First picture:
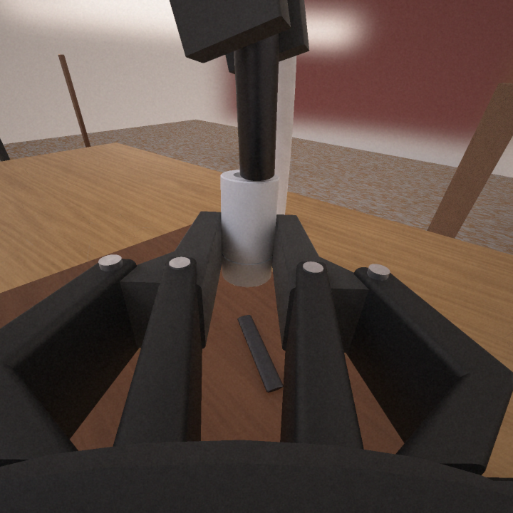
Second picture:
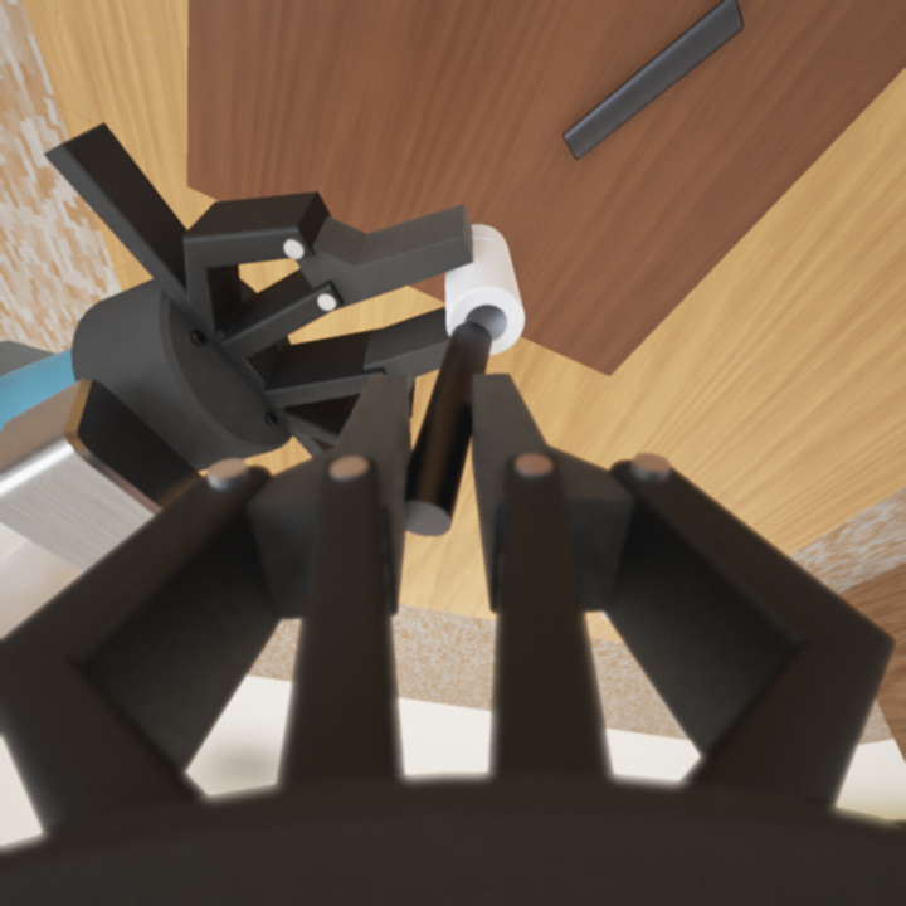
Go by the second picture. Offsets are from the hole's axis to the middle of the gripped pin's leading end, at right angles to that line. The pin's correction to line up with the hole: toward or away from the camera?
Toward
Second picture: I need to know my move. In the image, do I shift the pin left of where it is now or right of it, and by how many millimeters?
Right of it, 4.1 mm
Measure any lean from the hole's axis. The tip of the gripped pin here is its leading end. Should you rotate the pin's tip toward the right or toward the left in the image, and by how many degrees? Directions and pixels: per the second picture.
Toward the left, 12.1°
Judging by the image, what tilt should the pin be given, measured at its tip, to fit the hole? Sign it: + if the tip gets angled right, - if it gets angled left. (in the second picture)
-12.1°
